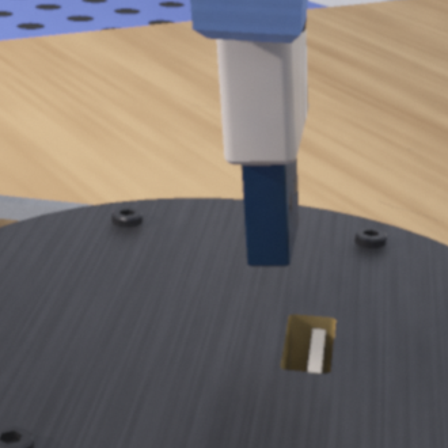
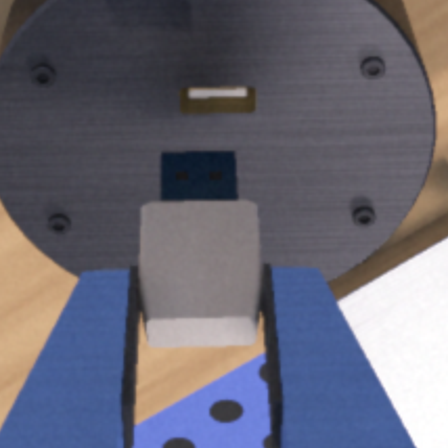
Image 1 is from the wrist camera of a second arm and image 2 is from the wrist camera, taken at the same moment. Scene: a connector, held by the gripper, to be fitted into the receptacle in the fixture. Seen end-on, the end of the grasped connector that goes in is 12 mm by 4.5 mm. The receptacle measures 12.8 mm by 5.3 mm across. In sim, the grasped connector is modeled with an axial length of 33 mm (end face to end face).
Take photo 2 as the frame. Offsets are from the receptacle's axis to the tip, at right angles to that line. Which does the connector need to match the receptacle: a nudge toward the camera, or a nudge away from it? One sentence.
It needs a nudge toward the camera.
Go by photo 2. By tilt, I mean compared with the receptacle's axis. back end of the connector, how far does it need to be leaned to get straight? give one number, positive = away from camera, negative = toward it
-6°
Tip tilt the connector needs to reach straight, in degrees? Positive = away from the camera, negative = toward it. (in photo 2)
+6°
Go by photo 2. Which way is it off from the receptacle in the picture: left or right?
Left
